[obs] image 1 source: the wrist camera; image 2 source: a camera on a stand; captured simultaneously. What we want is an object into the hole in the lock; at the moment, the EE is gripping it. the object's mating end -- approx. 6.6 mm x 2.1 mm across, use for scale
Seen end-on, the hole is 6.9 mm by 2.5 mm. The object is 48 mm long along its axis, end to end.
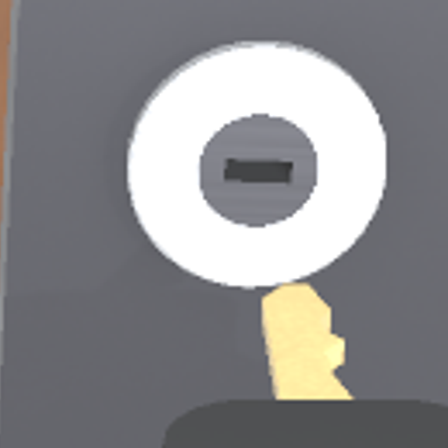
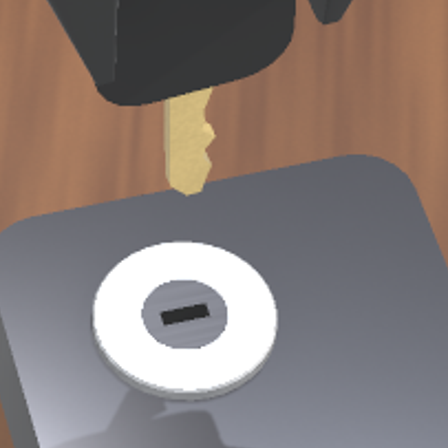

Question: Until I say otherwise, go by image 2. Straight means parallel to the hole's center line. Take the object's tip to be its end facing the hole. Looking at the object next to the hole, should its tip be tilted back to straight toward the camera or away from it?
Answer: Its tip should be tilted back toward the camera.
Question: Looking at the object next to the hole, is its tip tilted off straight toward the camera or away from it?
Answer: Its tip is tilted off away from the camera.
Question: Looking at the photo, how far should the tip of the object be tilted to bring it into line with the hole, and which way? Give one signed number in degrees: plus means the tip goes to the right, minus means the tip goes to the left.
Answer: -2°
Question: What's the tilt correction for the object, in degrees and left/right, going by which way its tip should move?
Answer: 2° left
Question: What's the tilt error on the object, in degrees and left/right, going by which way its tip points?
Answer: 2° right
